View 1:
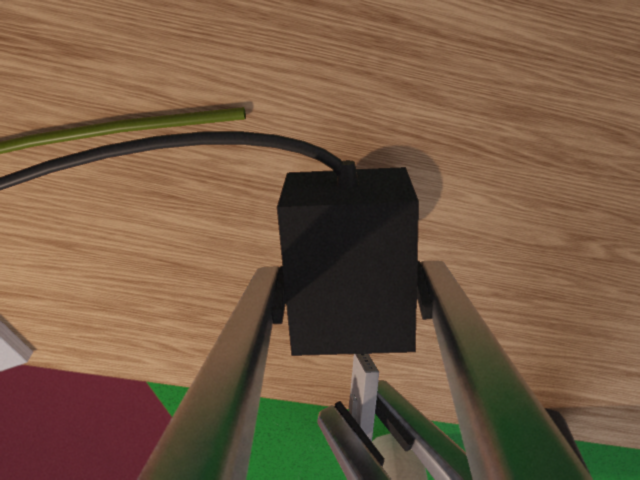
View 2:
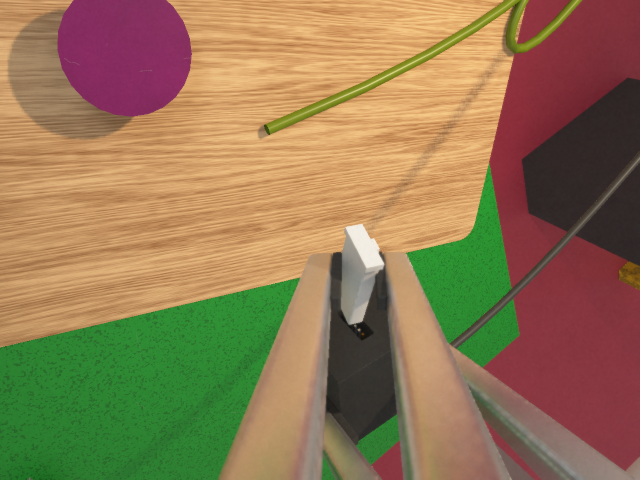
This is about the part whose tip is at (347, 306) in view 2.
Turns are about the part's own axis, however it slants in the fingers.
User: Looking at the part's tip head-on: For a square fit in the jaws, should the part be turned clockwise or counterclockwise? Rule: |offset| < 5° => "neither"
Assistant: counterclockwise
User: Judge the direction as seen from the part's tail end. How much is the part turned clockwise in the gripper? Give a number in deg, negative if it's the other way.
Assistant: -22
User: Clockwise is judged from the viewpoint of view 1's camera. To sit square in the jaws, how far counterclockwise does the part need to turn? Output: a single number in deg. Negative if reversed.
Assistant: 22
